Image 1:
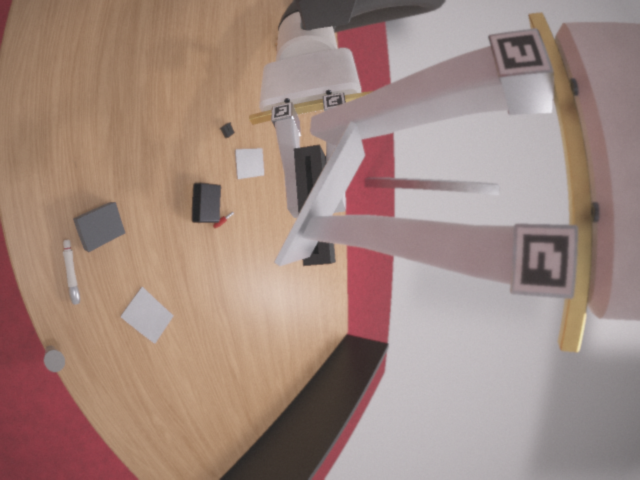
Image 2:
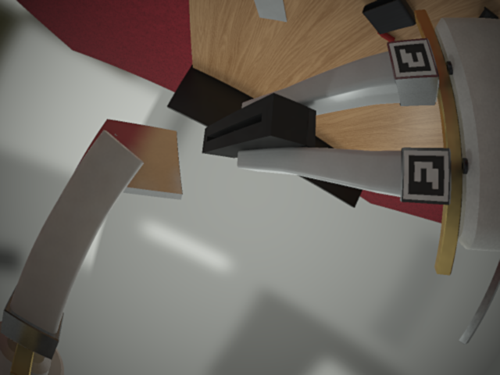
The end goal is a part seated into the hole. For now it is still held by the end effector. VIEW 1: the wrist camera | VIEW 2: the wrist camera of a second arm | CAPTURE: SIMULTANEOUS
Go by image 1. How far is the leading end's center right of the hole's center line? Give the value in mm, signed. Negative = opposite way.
16.8

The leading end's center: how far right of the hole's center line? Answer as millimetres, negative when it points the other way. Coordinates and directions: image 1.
16.8

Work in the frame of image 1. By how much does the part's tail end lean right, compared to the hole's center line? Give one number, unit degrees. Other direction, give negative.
-2

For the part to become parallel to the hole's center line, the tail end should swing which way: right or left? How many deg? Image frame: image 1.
Right, 2 degrees

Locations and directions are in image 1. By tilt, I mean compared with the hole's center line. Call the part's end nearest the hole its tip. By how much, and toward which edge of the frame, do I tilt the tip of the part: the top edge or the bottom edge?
3° toward the bottom edge

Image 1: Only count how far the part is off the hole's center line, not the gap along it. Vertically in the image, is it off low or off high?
Low

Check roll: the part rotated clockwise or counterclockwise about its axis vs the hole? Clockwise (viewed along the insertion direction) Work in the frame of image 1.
Clockwise

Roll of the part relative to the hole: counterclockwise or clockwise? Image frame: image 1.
Clockwise

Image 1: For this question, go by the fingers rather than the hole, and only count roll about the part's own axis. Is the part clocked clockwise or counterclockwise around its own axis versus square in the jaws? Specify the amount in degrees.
Clockwise, 26 degrees
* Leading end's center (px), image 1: (334, 204)
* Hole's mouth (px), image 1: (311, 203)
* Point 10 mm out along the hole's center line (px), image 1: (307, 200)
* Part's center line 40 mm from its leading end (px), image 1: (316, 194)
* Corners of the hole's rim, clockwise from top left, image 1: (304, 156), (310, 155), (318, 253), (312, 254)
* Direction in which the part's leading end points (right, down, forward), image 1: [0.22, -0.02, 0.98]
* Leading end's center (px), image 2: (178, 157)
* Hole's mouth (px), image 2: (227, 130)
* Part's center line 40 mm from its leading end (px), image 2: (97, 144)
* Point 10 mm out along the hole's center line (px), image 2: (209, 126)
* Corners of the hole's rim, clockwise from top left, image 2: (207, 136), (262, 112), (261, 121), (206, 141)
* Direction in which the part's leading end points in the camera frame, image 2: [0.87, 0.13, 0.48]
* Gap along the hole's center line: 21.9 mm
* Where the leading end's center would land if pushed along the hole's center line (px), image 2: (219, 163)
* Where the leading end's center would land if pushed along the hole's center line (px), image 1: (339, 210)

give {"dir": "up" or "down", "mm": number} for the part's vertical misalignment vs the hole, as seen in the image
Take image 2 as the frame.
{"dir": "down", "mm": 17.2}
